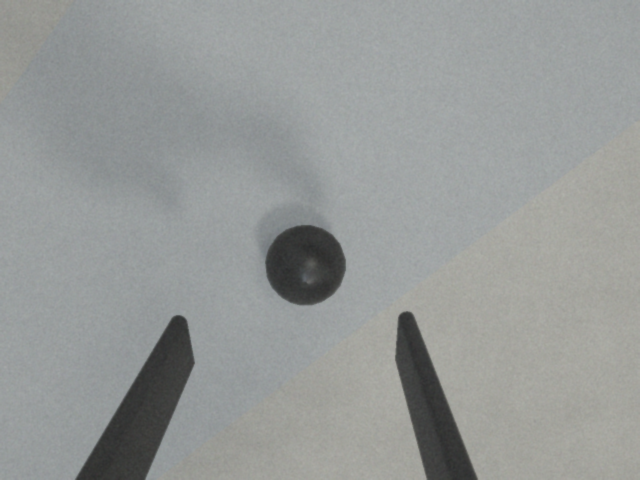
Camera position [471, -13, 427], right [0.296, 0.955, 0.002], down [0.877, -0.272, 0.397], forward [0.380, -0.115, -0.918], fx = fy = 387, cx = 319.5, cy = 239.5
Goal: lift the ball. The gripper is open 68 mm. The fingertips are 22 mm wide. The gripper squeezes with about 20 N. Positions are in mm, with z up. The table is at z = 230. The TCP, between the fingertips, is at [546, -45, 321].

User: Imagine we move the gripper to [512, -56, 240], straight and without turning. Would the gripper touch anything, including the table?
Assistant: No.

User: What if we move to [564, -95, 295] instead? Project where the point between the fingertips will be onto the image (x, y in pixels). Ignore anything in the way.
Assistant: [199, 361]

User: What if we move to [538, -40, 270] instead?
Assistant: [304, 249]
